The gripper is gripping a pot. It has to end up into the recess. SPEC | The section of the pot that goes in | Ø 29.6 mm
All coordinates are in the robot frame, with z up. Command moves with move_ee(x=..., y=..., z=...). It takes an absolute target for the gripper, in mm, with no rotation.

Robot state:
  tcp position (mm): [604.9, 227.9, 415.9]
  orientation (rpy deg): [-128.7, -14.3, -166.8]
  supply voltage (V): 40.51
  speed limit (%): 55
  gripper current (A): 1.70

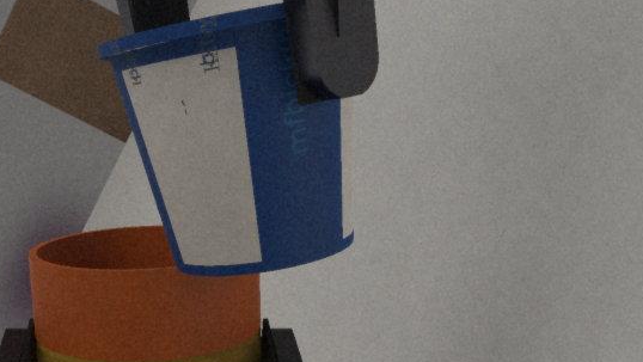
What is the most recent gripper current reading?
1.70 A
